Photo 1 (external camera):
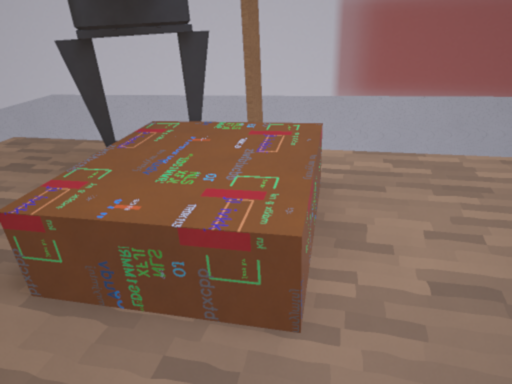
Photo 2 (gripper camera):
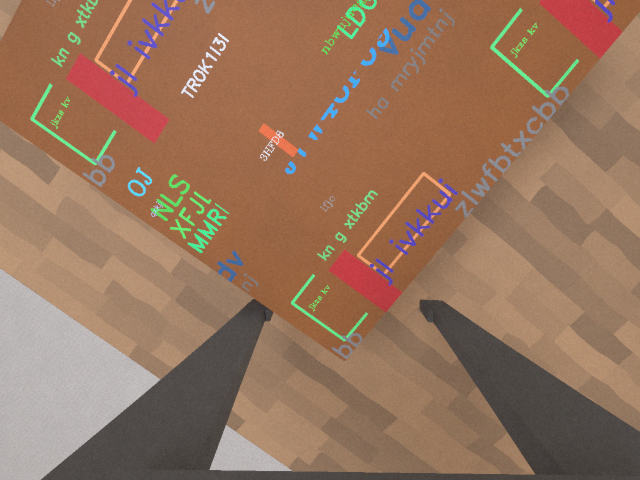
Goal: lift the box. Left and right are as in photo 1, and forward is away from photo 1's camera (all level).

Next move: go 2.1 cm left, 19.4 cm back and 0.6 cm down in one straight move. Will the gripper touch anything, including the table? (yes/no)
yes
